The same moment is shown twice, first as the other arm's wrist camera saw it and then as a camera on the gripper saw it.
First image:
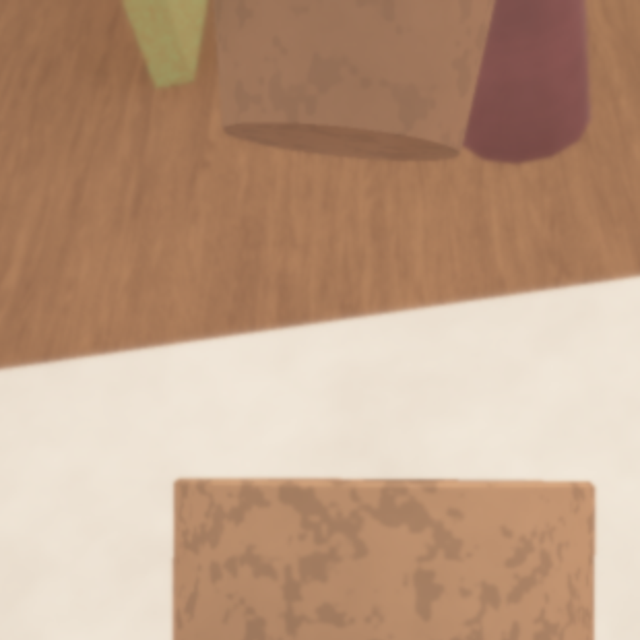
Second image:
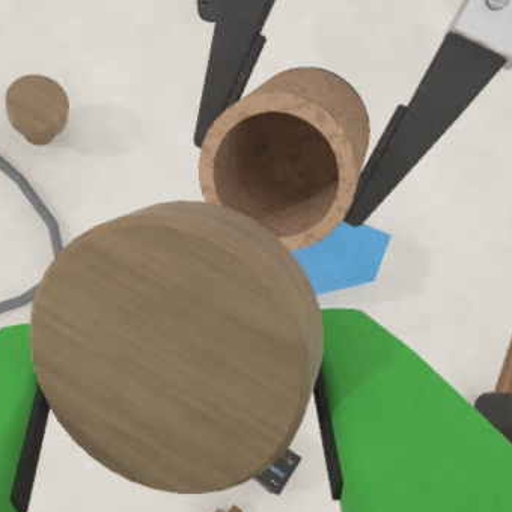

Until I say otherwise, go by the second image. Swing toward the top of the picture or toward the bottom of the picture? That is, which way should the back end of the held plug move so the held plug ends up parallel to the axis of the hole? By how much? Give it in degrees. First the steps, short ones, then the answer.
Leading end at (237,285)
30 mm back along its center line: (179,345)
If it were straight, that would be at (181,381)
The difference has a component of 33.7 px toward the top of the picture
At about 6.08 px/mm, that's 33.7 / 6.08 = 5.5 mm
Its back end leans asin(5.5 / 30) = 11° that way, so its leading end points toward the bottom of the picture
So: Down, 11 degrees
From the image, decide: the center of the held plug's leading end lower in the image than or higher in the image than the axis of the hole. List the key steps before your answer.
Leading end at (237,285), hole at (274,177)
Gap along the axis ≈ 30.7 mm
Pushed straight in, it lands at (272,224)
Its miss has a component of 46.4 px toward the bottom of the picture
Scale that way ≈ 4.38 px/mm
Offset = 46.4 / 4.38 = 10.6 mm
So: Lower
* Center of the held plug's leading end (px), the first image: (342,143)
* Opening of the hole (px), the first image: (385,479)
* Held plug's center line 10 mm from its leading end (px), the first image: (351,28)
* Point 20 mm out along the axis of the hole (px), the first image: (387,238)
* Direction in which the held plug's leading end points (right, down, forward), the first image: [-0.09, 0.98, 0.18]
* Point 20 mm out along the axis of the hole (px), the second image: (252,209)
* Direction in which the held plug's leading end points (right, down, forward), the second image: [0.28, -0.30, 0.91]
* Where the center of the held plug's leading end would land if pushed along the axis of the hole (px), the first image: (339,478)
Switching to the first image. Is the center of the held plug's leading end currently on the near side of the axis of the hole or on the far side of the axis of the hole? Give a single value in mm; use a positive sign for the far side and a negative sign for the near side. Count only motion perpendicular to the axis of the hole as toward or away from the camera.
9.8
